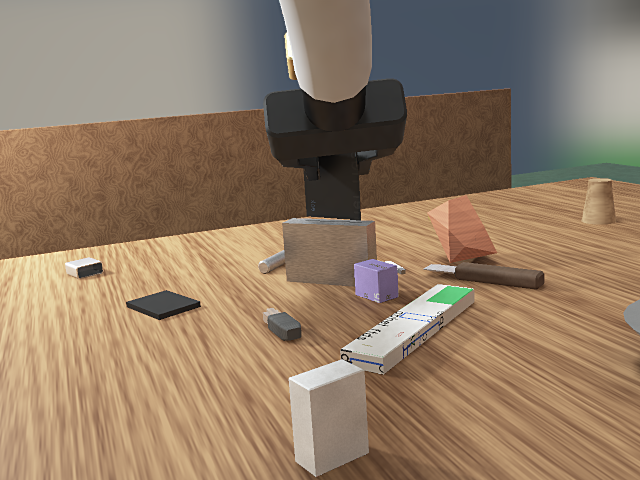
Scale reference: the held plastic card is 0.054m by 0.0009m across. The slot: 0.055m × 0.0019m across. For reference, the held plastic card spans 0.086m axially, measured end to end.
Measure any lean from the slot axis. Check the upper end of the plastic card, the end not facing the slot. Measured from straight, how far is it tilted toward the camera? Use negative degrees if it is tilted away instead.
3°
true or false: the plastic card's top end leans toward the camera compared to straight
true
